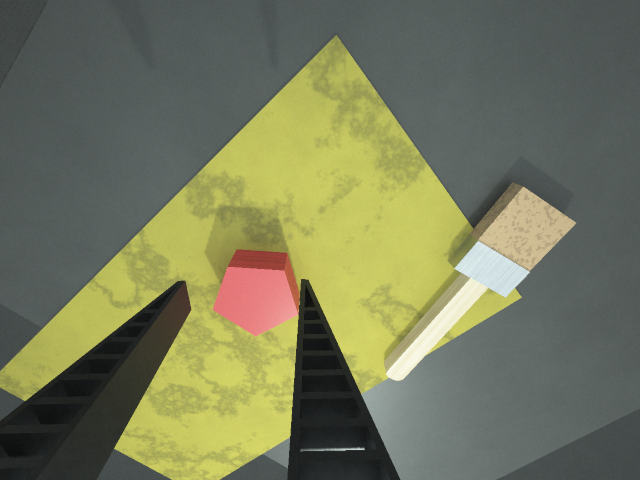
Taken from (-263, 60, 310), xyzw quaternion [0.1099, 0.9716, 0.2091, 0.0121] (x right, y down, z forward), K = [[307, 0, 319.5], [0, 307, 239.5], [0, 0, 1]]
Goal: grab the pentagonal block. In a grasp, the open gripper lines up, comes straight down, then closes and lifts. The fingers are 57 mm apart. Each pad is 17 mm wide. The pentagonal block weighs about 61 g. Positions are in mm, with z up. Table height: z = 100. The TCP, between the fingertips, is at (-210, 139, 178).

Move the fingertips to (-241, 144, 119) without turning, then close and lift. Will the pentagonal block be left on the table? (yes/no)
yes
